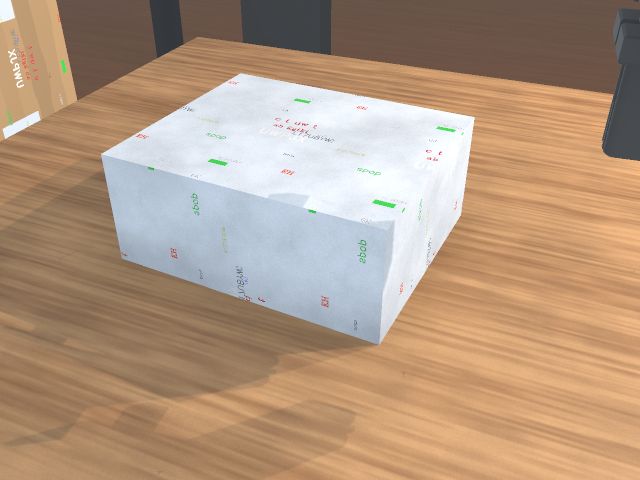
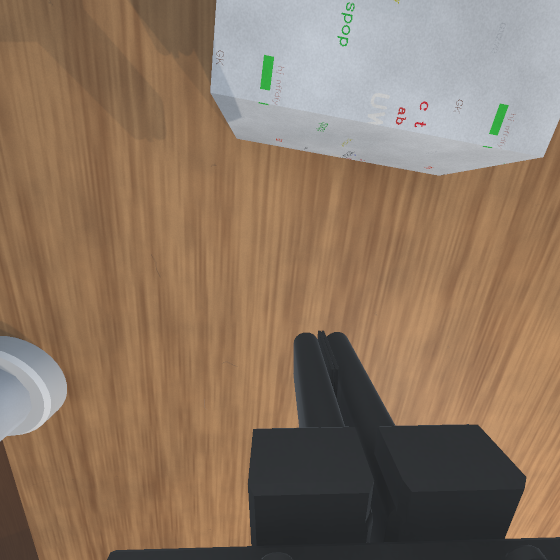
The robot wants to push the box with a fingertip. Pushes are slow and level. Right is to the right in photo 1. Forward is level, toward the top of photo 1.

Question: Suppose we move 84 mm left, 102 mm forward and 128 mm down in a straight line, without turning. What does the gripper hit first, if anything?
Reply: The box
